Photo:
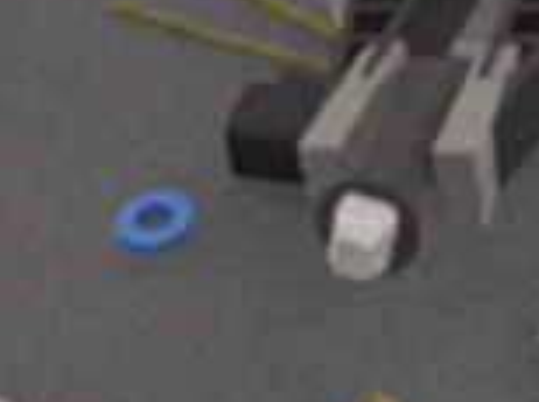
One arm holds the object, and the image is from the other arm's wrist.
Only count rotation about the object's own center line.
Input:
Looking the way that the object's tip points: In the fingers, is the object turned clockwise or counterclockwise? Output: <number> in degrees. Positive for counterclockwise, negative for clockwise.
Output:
19
